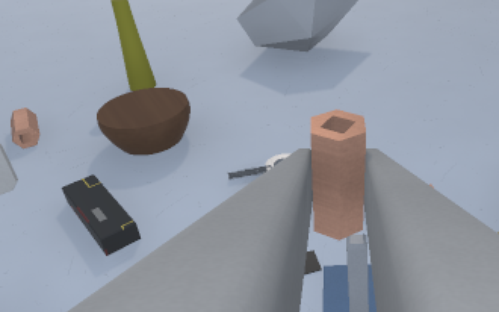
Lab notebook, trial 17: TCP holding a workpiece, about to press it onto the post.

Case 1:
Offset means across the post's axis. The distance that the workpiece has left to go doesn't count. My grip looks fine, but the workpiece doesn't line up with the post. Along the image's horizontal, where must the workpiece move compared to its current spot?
To the right of it.
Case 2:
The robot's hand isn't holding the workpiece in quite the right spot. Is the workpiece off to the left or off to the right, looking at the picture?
It's off to the left.
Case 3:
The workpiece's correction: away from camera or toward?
Away from the camera.
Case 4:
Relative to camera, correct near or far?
Far
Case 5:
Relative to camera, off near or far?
Near
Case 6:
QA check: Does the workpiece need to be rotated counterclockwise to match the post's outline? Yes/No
Yes
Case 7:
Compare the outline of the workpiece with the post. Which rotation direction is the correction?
Counterclockwise
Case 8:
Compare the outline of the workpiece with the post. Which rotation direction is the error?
Clockwise
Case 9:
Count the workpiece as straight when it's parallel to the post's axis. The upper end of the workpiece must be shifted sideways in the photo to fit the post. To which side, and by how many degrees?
Left, 2.5°
